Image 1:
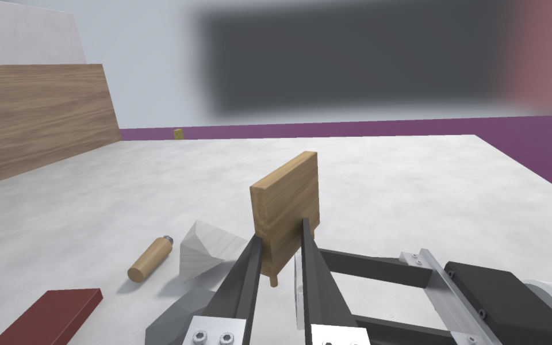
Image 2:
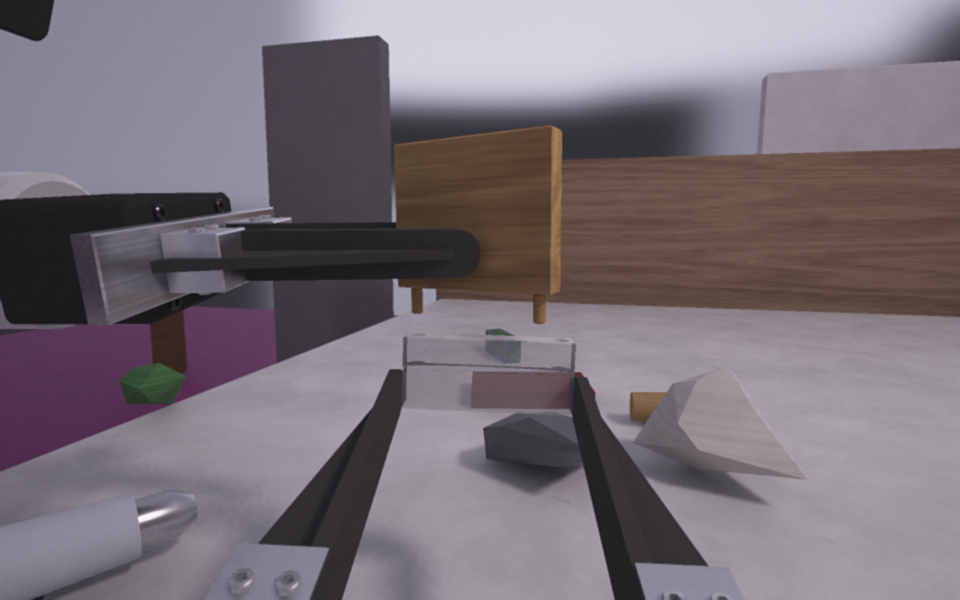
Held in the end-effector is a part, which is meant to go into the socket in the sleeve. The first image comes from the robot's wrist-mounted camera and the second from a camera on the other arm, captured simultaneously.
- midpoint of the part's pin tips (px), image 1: [294, 259]
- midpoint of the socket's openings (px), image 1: [301, 262]
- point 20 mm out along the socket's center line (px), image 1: [299, 233]
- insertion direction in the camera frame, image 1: [0.08, 0.95, 0.31]
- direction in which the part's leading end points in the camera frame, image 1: [0.09, 0.93, 0.35]
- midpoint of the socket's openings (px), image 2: [489, 337]
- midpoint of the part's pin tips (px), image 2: [474, 318]
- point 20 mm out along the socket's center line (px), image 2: [491, 276]
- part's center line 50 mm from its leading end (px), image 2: [472, 164]
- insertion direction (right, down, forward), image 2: [-0.04, 0.99, 0.12]
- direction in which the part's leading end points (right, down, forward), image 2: [0.01, 0.99, 0.12]
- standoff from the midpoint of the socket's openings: 5.6 mm
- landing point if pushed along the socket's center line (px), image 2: [473, 334]
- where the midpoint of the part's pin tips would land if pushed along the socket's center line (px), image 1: [295, 267]
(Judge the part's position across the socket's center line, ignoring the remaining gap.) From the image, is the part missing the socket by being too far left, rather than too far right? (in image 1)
Yes
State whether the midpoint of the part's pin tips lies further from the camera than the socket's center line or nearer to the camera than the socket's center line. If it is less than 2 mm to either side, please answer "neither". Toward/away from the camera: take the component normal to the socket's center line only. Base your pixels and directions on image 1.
nearer
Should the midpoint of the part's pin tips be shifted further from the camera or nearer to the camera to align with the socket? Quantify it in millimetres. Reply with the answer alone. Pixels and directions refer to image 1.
further, 5.2 mm
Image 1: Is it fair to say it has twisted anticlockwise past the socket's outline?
No
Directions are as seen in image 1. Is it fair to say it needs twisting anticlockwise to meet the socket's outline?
Yes
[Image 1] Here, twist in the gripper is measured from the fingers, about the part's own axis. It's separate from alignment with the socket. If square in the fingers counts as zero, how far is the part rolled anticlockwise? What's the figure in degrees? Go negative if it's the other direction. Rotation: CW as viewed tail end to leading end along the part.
-27.8
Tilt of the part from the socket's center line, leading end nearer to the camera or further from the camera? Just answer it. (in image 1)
further
